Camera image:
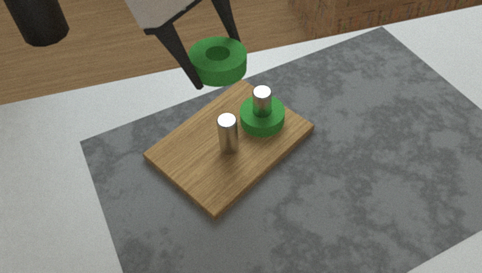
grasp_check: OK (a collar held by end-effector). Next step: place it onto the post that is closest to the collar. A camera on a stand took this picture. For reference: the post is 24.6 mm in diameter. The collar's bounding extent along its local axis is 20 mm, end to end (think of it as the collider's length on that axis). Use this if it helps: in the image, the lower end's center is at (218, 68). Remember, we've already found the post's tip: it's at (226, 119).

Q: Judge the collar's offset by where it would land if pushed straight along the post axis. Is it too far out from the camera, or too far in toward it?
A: Too far out from the camera, 2.7 mm.
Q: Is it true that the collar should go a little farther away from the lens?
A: No
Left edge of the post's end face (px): (218, 120)
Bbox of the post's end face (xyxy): [218, 113, 235, 126]
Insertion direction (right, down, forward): [0.05, 0.63, 0.78]
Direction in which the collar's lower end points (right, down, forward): [0.00, 0.68, 0.73]
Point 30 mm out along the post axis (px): (224, 102)
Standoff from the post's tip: 79.3 mm
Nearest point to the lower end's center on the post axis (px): (221, 70)
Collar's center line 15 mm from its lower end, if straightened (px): (217, 57)
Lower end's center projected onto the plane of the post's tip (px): (223, 118)
